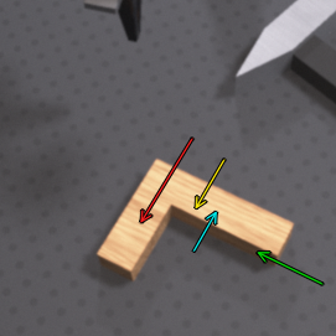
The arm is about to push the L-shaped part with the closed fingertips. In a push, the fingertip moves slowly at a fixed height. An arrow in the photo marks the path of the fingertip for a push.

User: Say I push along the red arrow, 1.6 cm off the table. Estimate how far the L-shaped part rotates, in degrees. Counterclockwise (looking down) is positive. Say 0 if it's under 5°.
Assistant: 37
